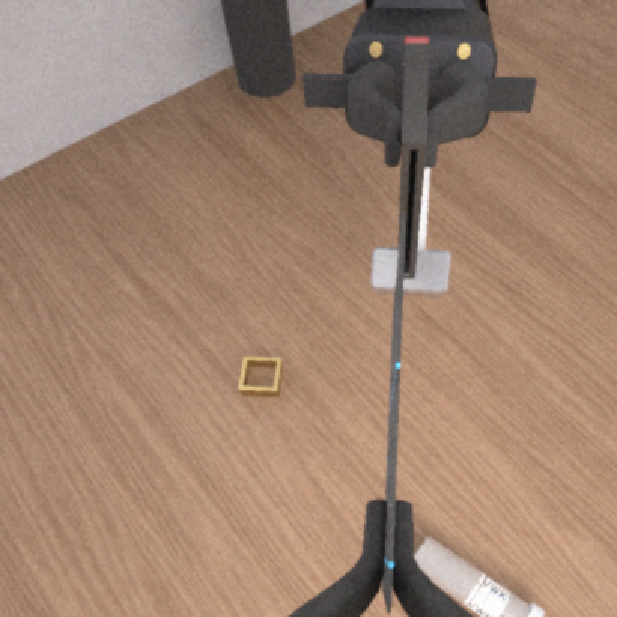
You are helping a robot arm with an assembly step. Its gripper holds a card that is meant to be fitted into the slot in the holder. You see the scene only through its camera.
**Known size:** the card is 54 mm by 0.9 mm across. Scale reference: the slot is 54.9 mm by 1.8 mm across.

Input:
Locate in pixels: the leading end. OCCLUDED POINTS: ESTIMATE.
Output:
[398, 272]
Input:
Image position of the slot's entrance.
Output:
[409, 222]
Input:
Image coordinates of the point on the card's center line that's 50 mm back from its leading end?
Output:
[391, 454]
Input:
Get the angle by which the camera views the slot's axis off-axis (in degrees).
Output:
50°
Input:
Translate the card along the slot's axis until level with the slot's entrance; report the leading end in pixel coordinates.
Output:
[401, 181]
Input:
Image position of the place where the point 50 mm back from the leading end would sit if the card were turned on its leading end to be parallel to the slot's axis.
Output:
[392, 448]
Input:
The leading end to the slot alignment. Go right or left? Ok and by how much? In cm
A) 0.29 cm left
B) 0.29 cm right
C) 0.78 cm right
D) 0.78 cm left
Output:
B
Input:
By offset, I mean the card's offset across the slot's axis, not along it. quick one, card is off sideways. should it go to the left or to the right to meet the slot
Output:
to the right
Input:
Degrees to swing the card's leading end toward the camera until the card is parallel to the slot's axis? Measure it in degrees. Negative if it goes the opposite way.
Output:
-7
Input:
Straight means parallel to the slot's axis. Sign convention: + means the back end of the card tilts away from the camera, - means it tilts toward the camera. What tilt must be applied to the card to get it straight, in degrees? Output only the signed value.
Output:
-7
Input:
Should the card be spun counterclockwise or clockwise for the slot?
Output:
Counterclockwise
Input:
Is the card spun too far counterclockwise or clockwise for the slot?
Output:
Clockwise
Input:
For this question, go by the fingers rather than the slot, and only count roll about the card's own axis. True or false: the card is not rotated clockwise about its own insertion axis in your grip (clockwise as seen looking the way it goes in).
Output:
False
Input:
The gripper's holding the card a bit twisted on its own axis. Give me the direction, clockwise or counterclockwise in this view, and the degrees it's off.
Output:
Clockwise, 2°
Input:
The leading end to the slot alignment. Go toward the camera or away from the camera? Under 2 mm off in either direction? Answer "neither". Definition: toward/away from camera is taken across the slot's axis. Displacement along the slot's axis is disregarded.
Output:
Away
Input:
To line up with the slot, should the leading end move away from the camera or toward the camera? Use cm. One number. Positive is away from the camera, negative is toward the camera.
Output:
+1.67
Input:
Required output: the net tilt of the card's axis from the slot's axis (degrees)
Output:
7°
